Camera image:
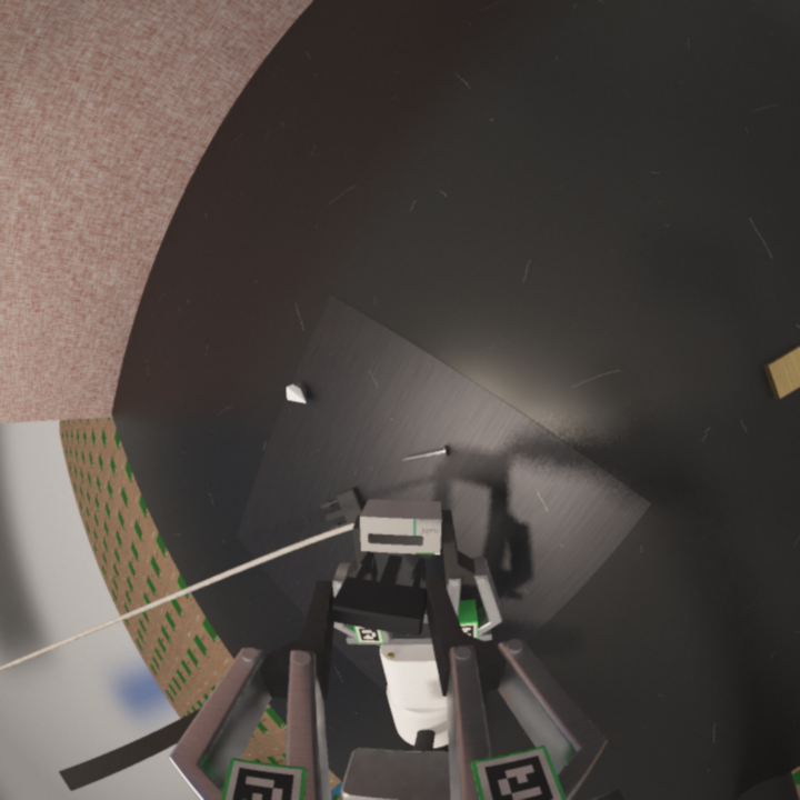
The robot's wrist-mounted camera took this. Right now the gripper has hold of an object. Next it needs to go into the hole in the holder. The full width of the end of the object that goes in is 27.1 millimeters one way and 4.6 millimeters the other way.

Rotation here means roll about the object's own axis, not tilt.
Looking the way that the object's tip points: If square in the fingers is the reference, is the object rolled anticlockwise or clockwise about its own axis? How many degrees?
clockwise, 4°
